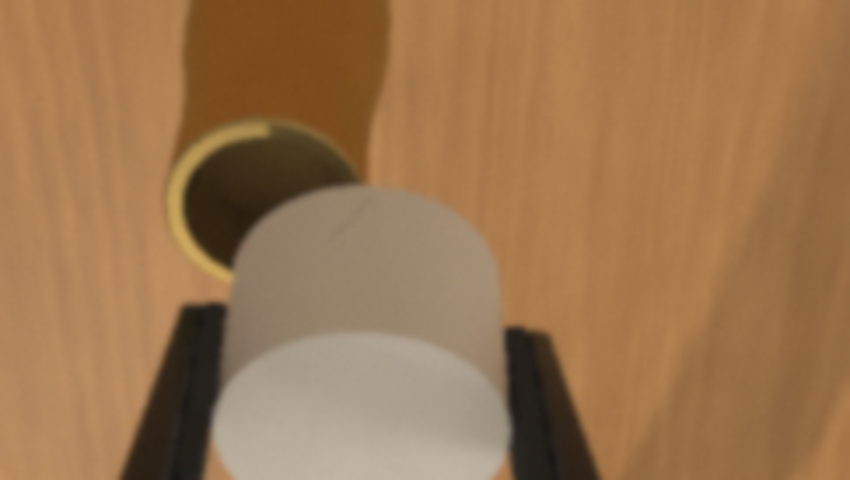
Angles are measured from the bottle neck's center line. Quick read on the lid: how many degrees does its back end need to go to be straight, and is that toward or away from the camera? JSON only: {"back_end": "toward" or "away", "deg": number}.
{"back_end": "toward", "deg": 7.2}
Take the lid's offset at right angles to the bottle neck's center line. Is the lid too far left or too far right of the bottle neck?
right
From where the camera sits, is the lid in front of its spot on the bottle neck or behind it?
behind
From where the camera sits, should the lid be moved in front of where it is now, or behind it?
in front
